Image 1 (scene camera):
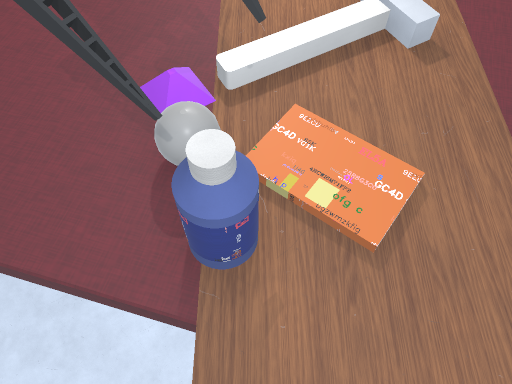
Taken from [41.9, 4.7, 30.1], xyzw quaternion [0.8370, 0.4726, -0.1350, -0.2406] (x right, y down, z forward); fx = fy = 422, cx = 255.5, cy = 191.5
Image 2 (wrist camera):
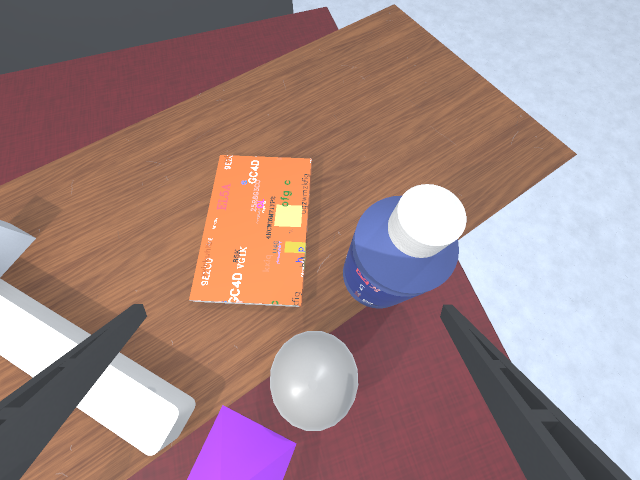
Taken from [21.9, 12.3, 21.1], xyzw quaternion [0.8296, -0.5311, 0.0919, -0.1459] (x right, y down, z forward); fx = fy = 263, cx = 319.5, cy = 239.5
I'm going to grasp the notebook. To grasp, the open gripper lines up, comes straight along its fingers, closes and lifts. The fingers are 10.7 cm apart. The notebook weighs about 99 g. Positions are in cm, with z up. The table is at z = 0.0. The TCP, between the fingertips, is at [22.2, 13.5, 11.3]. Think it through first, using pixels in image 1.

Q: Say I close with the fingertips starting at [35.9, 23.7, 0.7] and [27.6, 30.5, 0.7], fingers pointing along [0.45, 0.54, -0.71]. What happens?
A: Open fingertips: [423, 228] and [416, 125]
Their height above the table: 0.7 cm
Way in: clear.
The fingers overlap it by 0.9 cm from their tips.
They meet a corner or a slope.
That's too steep for friction to hold.
Answer: It slips out of the fingers as they lift.
